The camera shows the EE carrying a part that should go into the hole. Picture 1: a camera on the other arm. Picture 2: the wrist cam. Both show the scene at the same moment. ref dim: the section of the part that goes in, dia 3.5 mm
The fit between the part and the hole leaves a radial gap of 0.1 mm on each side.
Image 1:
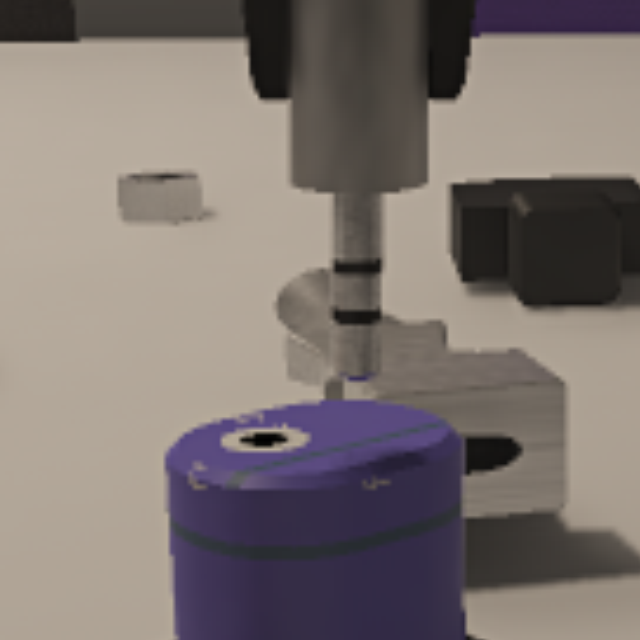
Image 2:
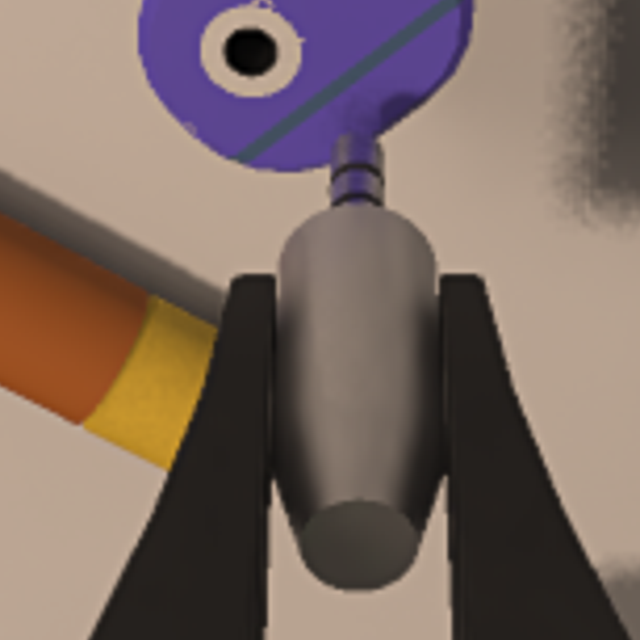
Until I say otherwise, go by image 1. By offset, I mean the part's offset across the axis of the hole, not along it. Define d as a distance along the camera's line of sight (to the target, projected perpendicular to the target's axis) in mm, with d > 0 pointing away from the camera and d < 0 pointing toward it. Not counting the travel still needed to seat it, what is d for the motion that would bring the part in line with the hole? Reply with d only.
4.5

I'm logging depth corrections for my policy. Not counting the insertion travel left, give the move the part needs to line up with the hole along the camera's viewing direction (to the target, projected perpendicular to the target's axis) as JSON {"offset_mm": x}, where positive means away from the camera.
{"offset_mm": 4.5}

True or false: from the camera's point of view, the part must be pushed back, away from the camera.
True

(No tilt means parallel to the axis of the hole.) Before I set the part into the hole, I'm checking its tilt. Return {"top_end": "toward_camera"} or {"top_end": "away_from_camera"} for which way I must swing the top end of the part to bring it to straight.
{"top_end": "away_from_camera"}

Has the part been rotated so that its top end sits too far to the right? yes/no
yes

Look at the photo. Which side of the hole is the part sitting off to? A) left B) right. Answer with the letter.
B

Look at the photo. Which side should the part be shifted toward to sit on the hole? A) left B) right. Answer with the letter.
A

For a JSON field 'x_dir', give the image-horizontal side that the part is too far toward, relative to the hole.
right
